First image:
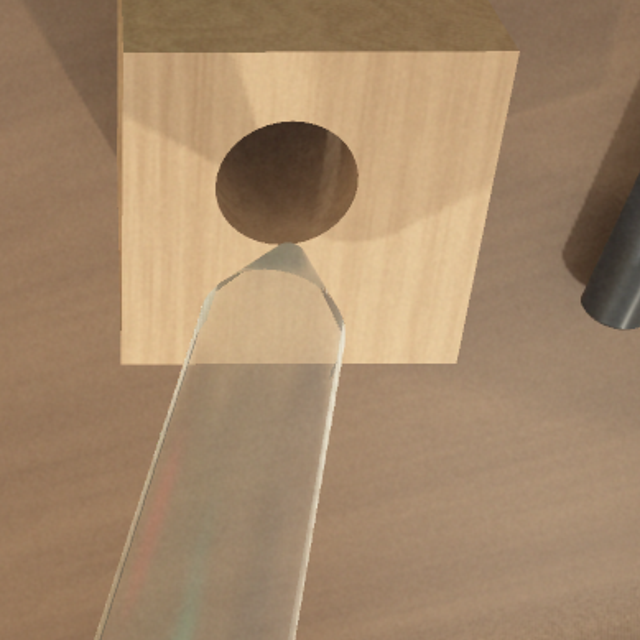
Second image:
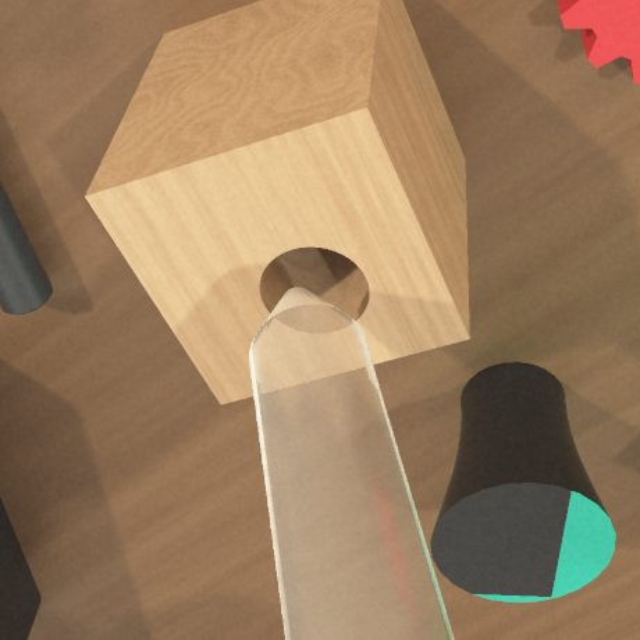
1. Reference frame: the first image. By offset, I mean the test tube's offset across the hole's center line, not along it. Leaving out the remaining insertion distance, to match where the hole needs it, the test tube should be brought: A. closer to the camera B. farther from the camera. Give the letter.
A
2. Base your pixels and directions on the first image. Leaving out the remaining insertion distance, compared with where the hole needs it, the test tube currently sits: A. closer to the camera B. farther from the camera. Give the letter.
B
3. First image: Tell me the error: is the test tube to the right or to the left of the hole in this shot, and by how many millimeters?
To the left, 1.3 millimeters
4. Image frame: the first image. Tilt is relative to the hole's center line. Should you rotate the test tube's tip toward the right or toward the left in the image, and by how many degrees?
Toward the left, 14°
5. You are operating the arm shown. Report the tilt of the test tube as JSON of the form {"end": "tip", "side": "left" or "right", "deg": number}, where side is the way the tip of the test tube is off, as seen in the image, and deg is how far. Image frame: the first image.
{"end": "tip", "side": "right", "deg": 14}
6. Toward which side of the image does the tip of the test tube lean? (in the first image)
Right
